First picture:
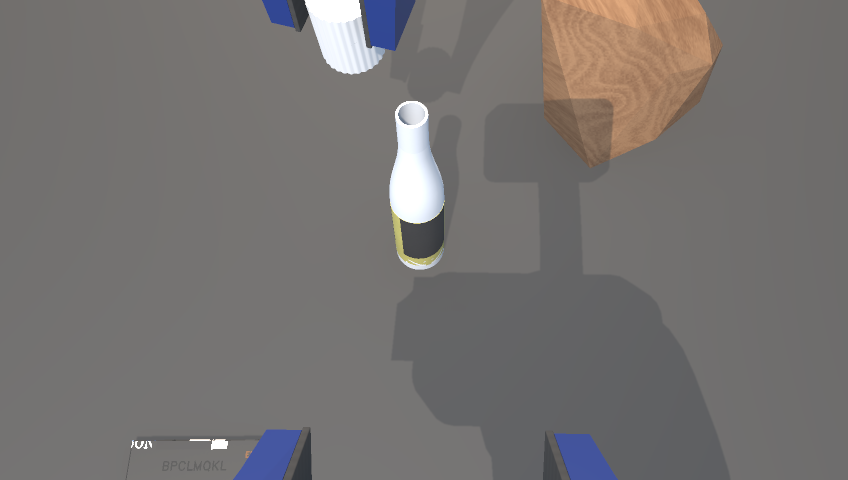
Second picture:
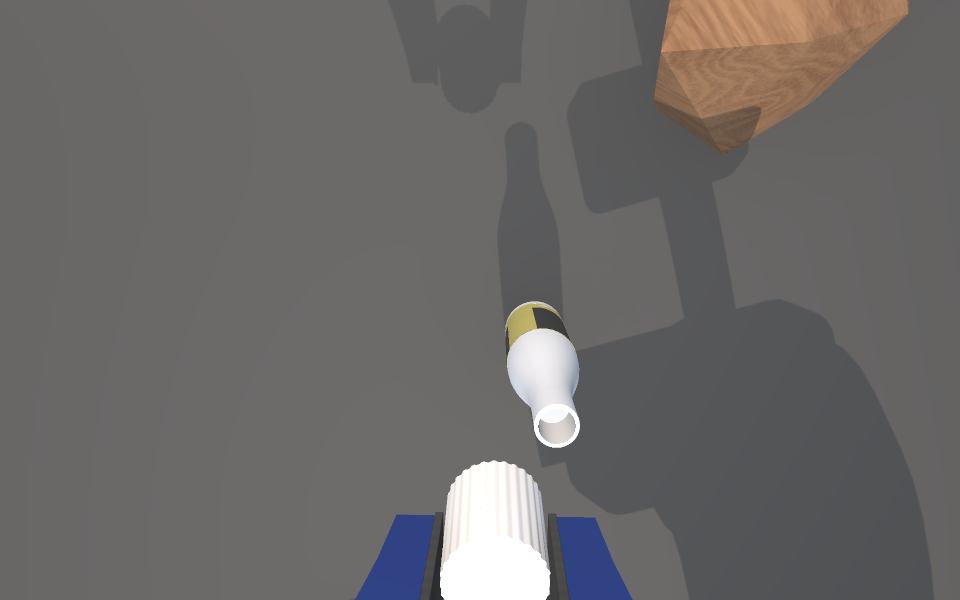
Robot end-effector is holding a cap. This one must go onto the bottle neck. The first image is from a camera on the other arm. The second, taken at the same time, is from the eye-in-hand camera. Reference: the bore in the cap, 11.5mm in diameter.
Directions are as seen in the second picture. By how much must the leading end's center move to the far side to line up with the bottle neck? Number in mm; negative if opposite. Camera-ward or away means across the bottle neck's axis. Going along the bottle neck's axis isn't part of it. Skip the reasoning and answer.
-2
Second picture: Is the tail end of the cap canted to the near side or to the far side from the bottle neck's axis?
Far side
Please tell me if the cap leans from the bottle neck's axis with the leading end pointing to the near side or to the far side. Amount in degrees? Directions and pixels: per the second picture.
7° to the near side
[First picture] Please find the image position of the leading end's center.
(353, 45)
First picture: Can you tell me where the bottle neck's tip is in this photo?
(411, 114)
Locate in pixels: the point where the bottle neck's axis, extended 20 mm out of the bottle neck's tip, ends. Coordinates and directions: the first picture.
(408, 71)
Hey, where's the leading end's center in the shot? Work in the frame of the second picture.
(494, 502)
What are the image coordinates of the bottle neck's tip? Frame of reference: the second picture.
(557, 426)
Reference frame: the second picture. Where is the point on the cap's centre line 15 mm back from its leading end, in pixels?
(495, 554)
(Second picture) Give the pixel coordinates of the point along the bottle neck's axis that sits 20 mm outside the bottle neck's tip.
(565, 461)
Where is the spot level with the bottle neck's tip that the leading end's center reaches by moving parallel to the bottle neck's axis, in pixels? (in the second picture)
(494, 442)
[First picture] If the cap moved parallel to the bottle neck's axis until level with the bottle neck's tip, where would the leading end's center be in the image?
(365, 113)
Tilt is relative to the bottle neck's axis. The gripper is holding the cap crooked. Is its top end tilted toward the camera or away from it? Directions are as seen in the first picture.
toward
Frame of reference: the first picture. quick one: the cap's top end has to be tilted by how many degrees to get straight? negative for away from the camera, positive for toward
-7°
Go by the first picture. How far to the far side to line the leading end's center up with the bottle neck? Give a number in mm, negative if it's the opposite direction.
-2
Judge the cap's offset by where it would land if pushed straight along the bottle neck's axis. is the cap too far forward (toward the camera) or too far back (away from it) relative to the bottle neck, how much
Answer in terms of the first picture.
too far back, 2 mm
